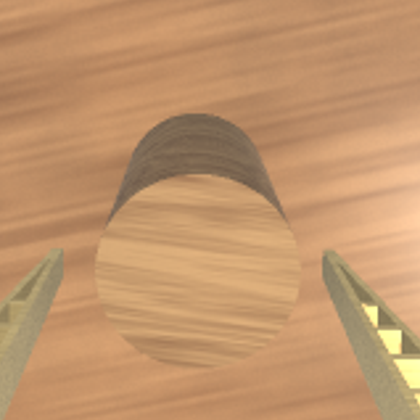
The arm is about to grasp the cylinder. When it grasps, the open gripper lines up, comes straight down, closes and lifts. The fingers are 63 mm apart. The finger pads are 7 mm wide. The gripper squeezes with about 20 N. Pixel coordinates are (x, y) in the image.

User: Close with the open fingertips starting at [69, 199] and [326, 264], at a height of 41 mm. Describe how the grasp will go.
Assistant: It's held firmly, and lifts cleanly.
